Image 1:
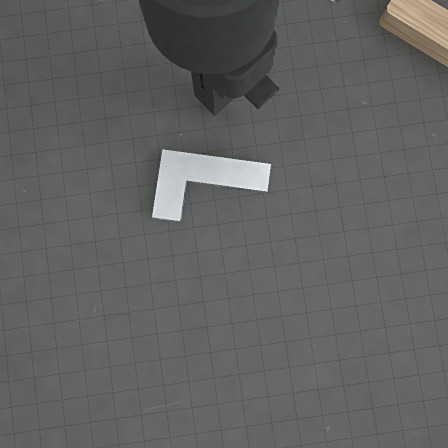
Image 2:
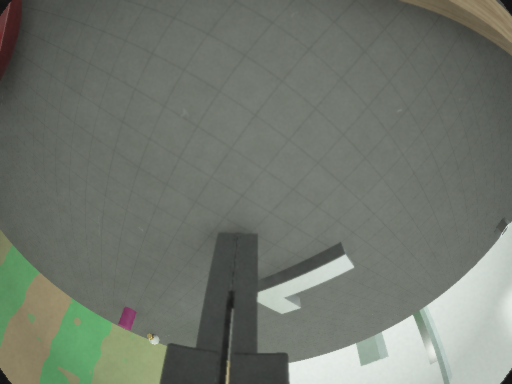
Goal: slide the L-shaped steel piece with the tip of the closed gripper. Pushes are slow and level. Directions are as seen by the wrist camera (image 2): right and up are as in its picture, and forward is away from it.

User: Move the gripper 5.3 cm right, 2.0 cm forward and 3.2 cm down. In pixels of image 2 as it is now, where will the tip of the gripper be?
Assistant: (311, 276)

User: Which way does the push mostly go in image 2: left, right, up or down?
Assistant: right

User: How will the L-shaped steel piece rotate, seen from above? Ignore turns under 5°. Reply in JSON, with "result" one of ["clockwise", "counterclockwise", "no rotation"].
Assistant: {"result": "clockwise"}

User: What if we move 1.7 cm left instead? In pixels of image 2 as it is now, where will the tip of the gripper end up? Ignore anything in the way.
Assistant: (210, 244)
